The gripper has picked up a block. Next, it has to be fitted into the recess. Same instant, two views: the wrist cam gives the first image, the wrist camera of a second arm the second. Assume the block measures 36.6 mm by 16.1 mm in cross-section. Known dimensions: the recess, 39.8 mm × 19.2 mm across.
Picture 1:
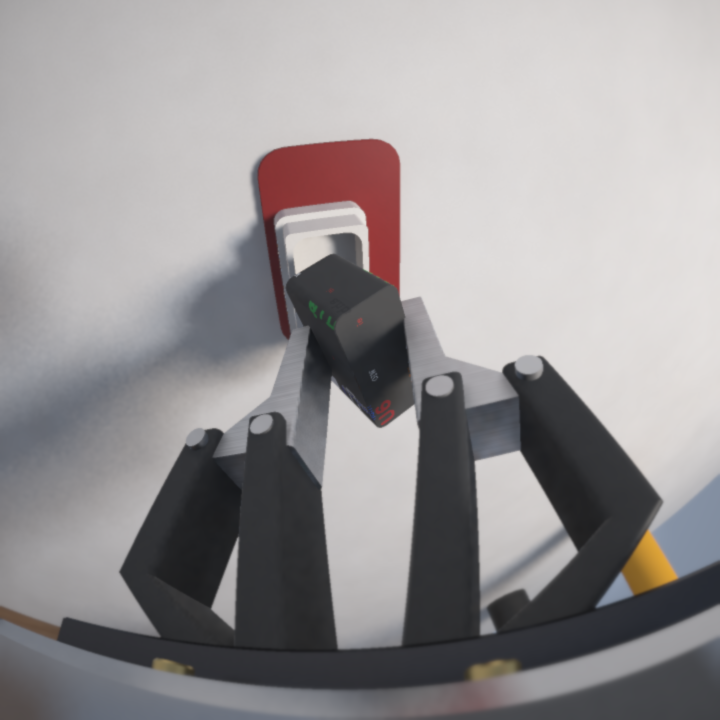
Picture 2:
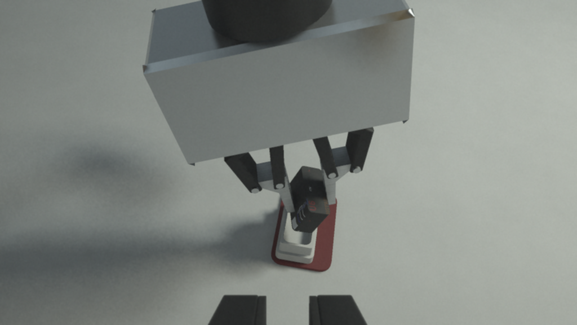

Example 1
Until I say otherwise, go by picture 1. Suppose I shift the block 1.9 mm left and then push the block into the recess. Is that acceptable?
No. That move goes the wrong way. Tilt the block's tail end 19 degrees left, pivoting on its leading end. Twist it 16 degrees clockwise, as seen from its tail end. Move the block 1.9 mm right. Then guide it straight in.
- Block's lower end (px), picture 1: (333, 321)
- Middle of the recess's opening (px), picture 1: (332, 298)
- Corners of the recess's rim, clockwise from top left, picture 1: (291, 239), (361, 230), (366, 348), (307, 358)
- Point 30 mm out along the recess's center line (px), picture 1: (355, 359)
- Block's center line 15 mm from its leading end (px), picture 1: (364, 346)
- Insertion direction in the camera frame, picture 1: [-0.24, -0.59, 0.77]
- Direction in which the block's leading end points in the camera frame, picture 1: [-0.54, -0.47, 0.70]
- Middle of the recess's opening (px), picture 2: (300, 219)
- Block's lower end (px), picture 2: (299, 208)
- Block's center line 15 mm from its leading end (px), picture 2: (309, 197)
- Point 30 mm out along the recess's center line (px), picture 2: (305, 193)
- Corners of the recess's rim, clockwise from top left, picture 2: (291, 194), (316, 199), (310, 245), (282, 241)
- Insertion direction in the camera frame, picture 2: [-0.09, 0.66, 0.75]
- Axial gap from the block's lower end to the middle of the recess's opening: 12.3 mm
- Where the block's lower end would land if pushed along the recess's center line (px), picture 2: (297, 219)
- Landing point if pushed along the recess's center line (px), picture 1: (326, 300)
